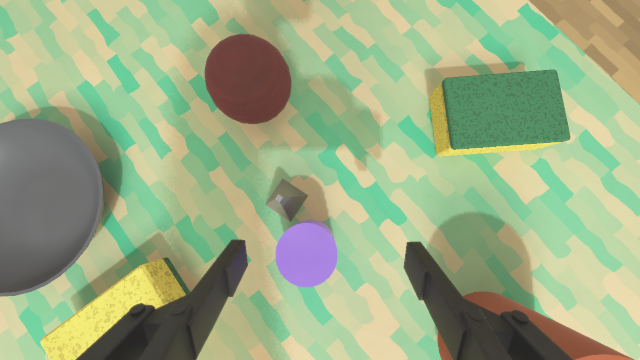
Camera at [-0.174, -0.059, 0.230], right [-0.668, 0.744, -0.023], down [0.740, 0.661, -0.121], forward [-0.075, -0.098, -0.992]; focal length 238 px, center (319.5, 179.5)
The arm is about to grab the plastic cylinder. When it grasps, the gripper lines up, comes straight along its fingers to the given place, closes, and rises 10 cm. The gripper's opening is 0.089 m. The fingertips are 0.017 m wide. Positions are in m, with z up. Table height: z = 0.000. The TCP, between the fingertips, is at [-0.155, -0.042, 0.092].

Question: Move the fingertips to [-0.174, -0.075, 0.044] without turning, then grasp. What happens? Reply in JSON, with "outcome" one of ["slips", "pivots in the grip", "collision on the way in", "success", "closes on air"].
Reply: {"outcome": "closes on air"}

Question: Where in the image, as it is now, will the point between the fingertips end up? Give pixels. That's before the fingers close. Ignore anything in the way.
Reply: [310, 194]

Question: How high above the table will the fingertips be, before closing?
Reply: 0.044 m
